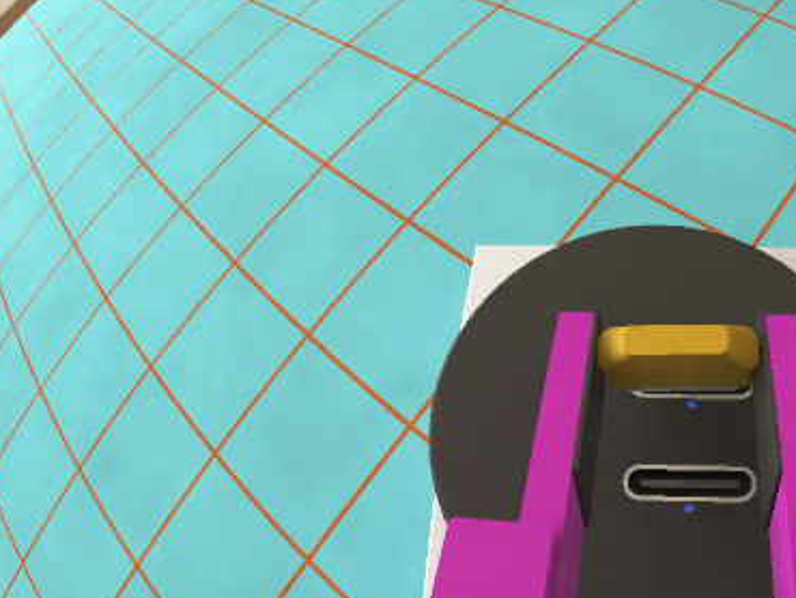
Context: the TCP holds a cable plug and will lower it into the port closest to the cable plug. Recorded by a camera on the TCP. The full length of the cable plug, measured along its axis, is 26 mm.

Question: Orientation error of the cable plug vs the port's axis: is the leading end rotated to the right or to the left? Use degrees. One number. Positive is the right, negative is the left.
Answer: 2
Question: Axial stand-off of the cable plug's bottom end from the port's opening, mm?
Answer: 9 mm
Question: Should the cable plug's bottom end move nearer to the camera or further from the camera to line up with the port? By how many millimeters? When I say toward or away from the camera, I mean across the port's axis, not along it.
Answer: Further, 2 mm
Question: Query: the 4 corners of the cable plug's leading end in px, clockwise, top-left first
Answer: (622, 367), (742, 366), (743, 390), (621, 391)
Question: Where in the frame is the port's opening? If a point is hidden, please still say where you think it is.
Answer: (692, 381)
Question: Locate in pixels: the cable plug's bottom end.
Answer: (682, 378)
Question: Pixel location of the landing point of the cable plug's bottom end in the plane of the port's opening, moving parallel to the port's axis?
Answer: (682, 390)
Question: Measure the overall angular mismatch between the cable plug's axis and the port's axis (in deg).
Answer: 4 deg
